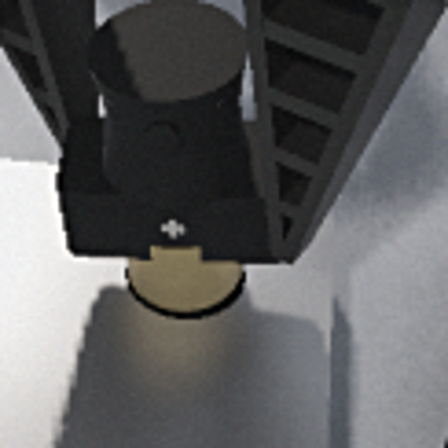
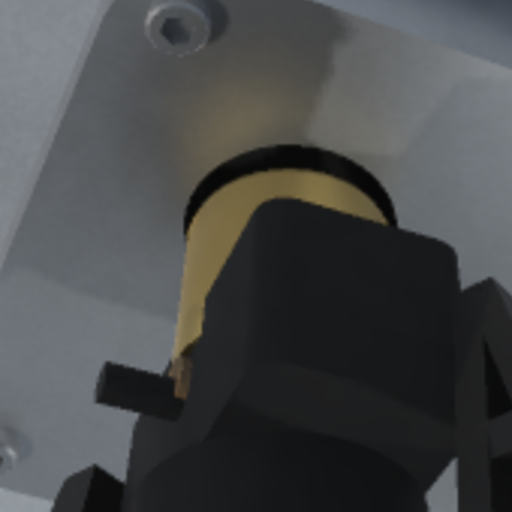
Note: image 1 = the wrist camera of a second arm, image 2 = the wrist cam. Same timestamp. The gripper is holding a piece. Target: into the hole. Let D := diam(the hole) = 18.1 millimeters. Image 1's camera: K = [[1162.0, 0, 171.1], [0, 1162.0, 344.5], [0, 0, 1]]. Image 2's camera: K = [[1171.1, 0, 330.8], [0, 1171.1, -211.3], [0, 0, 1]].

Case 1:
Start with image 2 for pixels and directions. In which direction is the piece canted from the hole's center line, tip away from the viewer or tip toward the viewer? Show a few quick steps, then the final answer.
If it were straight, the piece would be seen about 45° from end-on
It's seen about 51° from end-on
Its tail end leans 51 - 45 = 6° away from the viewer, so its tip points toward the viewer
Final answer: toward
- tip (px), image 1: [185, 270]
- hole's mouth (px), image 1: [185, 274]
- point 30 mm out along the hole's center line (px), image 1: [195, 115]
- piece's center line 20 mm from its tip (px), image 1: [177, 170]
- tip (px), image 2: [290, 237]
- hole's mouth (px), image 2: [290, 229]
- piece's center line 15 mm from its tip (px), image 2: [284, 408]
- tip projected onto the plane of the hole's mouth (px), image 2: [290, 229]
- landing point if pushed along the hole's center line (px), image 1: [185, 274]
